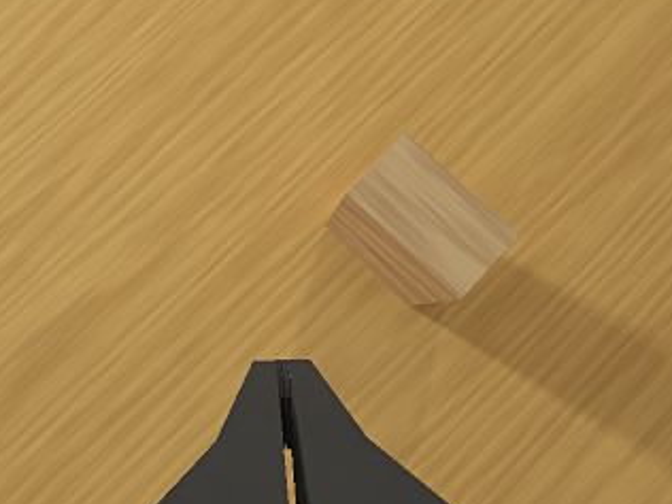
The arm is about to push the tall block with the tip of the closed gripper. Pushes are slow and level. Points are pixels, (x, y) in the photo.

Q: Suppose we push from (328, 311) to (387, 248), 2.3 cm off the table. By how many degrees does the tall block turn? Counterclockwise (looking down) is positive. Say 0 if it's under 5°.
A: 0
